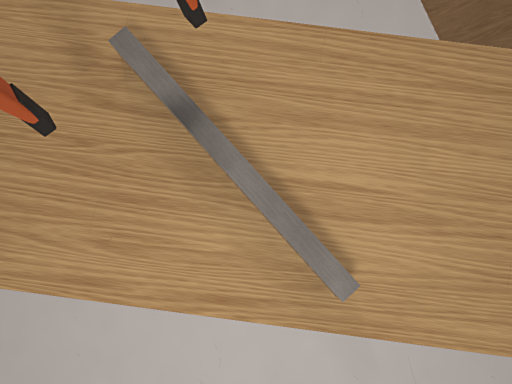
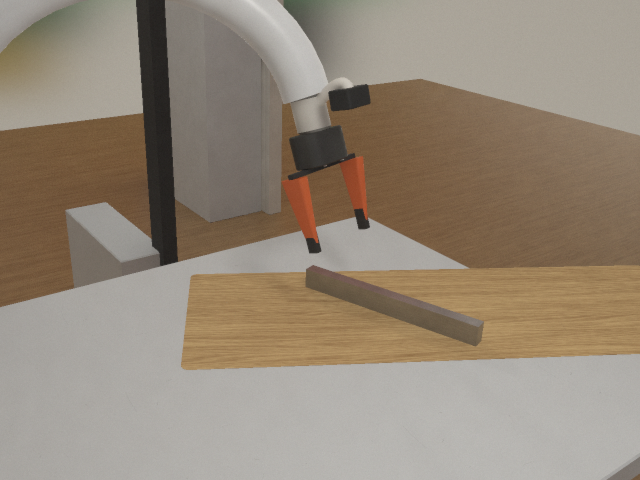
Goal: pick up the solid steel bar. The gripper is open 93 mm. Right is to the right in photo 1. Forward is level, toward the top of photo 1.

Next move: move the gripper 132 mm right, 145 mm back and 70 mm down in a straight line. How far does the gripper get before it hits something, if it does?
All the way
